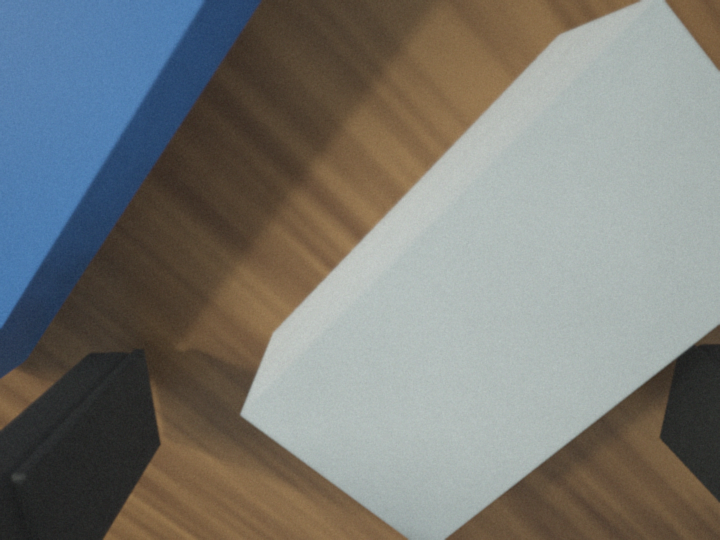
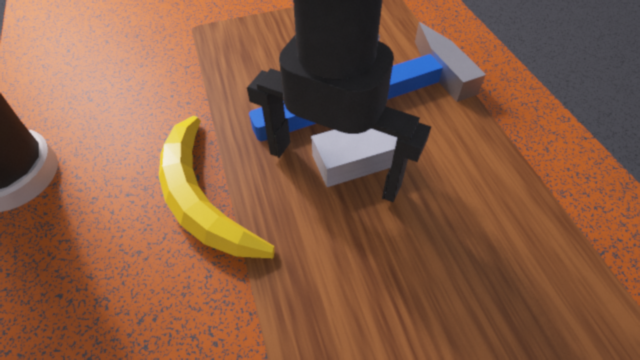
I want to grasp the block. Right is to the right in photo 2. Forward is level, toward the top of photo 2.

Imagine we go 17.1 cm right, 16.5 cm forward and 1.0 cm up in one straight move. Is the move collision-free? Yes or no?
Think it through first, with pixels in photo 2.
Path of the gripper's tip: (333, 169) to (475, 52)
Height above the table: 0.7 cm to 1.7 cm
After 3.4 cm, a finger hits the hammer at (304, 112).
Answer: No
